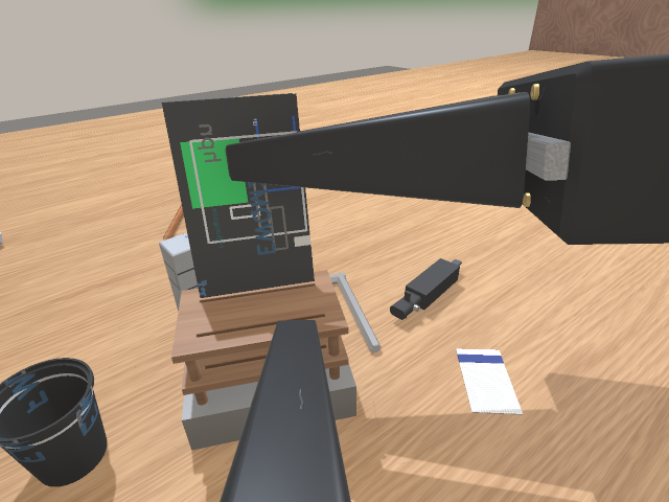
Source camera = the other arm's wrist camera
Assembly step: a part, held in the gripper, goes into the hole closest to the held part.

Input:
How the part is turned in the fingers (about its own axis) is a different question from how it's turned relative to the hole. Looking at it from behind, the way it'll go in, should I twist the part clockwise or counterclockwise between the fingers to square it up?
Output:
clockwise
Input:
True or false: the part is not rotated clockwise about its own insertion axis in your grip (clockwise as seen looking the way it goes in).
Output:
True
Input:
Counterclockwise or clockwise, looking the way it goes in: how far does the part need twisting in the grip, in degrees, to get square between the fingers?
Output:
clockwise, 22.0 degrees
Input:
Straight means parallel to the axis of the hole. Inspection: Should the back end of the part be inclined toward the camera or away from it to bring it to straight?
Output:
The back end should be inclined 13.3° toward the camera.
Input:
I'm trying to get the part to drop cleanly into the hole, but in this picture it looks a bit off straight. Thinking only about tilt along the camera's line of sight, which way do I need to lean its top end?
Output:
Toward the camera
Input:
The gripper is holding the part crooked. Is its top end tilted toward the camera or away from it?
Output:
away
